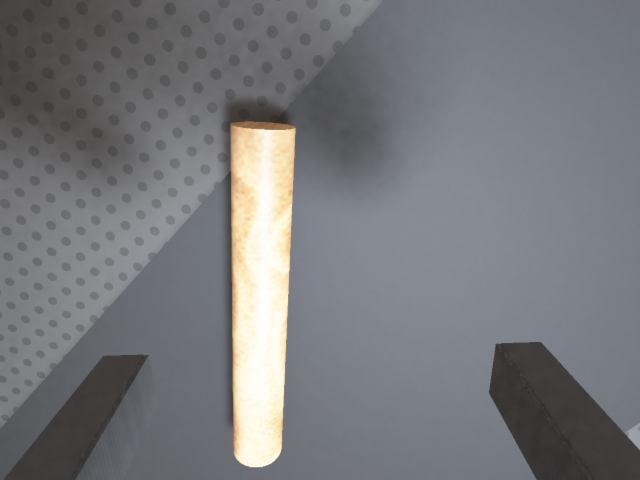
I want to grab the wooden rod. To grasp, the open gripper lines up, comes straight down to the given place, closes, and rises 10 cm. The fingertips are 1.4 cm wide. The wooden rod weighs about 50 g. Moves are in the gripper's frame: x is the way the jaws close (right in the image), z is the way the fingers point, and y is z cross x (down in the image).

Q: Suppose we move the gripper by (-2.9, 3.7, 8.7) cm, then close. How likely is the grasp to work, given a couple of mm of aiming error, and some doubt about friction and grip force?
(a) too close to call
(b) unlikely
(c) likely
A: a
